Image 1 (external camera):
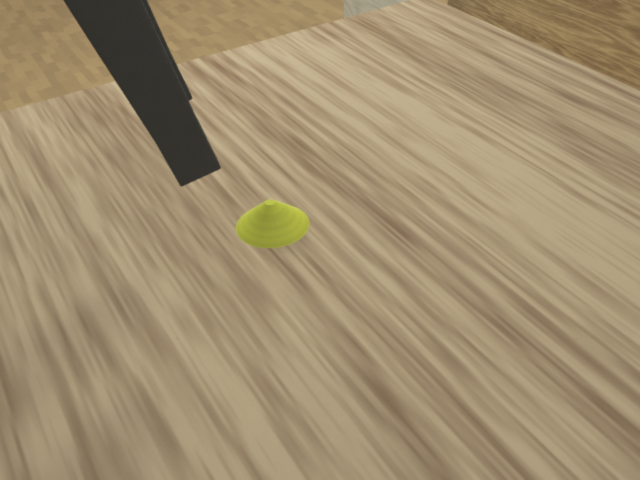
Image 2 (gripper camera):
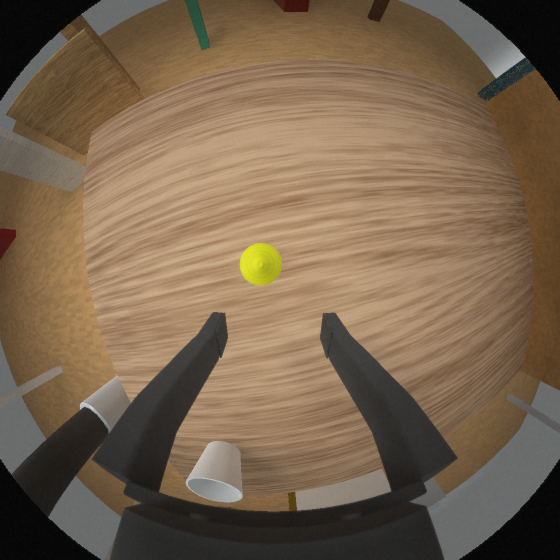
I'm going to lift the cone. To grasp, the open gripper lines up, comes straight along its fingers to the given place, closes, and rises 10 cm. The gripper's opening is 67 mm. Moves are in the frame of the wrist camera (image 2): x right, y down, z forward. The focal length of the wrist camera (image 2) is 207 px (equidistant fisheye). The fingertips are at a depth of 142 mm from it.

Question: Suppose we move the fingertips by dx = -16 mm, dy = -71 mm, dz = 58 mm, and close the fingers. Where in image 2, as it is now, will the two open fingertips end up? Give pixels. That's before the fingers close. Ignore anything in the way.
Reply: (225, 241) and (293, 241)

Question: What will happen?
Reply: The fingers miss it, and close on air.
